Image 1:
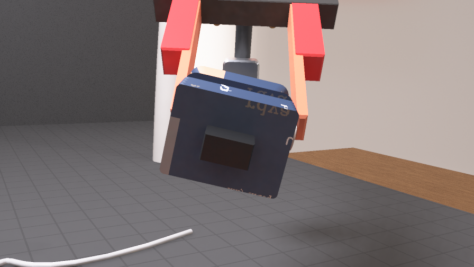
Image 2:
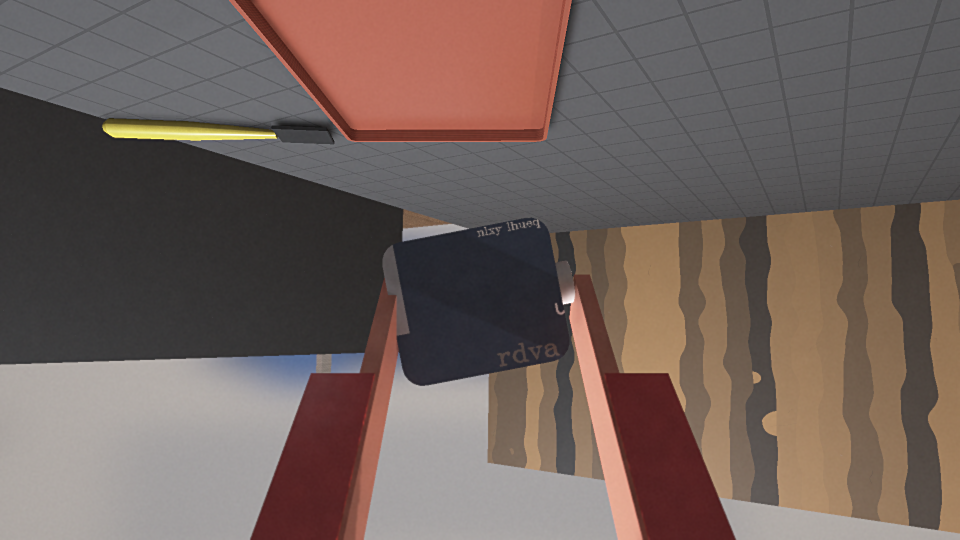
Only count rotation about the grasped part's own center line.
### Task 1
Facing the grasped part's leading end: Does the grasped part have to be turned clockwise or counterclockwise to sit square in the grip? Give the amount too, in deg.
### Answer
11 degrees counterclockwise

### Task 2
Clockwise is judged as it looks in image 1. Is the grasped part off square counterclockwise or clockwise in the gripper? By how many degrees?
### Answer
11 degrees clockwise

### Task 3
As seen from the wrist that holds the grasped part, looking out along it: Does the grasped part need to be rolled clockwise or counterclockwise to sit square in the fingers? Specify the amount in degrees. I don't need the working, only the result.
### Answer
11 degrees clockwise
